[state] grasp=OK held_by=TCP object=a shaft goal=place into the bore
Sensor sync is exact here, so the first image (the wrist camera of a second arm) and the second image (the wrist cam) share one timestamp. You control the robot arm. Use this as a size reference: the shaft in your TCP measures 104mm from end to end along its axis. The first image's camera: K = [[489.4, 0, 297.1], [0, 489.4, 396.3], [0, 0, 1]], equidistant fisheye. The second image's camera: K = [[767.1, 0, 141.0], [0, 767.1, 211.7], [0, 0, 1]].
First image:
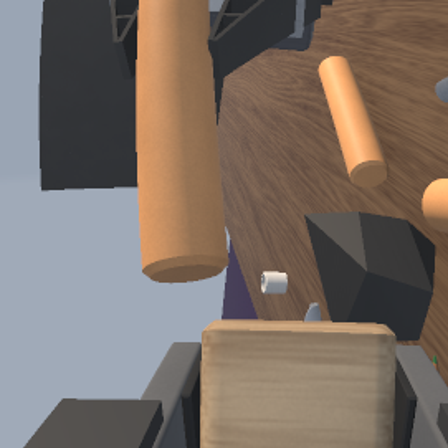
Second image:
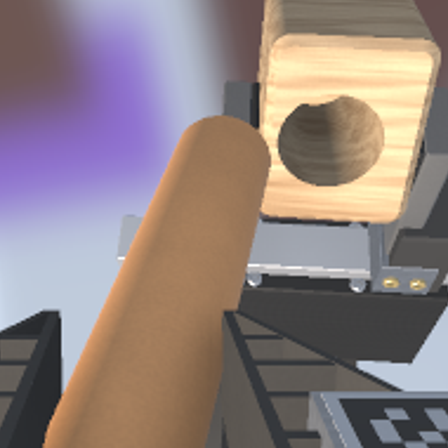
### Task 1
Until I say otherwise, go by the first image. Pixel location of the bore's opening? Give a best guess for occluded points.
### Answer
(287, 330)
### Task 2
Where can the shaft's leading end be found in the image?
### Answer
(186, 274)
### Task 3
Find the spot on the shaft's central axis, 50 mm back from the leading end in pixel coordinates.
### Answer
(175, 105)
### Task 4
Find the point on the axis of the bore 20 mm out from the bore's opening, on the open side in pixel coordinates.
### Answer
(289, 248)
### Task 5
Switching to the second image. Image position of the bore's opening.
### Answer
(330, 142)
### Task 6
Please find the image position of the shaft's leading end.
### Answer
(224, 154)
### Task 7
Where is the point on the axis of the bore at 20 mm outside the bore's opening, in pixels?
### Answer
(338, 185)
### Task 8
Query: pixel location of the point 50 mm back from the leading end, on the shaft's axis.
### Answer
(178, 289)
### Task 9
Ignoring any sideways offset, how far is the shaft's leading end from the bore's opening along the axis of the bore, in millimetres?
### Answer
14.1 mm
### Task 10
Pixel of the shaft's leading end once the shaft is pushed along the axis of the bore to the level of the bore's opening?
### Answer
(225, 126)
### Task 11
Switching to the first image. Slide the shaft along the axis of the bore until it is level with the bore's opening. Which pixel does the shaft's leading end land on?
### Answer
(183, 330)
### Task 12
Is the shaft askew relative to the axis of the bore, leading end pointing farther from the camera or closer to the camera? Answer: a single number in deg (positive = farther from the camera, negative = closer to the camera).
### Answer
-1
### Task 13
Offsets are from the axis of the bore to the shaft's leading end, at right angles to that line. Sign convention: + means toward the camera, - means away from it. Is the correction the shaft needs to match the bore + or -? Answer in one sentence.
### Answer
The correction is +.
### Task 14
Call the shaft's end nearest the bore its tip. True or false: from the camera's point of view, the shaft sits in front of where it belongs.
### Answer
False
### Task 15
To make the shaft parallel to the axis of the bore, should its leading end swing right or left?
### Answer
Left
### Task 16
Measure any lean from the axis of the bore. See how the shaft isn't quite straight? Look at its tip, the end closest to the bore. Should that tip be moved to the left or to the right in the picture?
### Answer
Left
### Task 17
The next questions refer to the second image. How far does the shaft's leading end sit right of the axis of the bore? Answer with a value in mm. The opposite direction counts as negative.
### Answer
-24.9
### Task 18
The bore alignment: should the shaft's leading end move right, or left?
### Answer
Right
